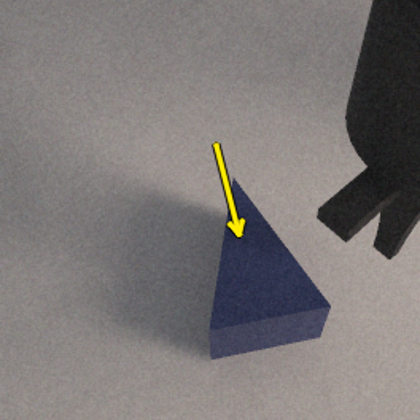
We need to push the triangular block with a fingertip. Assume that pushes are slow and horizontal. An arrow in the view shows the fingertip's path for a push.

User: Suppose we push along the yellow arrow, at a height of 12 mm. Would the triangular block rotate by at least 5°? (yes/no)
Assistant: no
